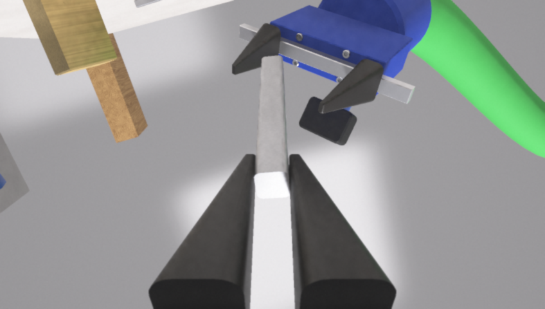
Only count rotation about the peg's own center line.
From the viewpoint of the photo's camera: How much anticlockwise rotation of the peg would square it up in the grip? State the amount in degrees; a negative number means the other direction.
-6
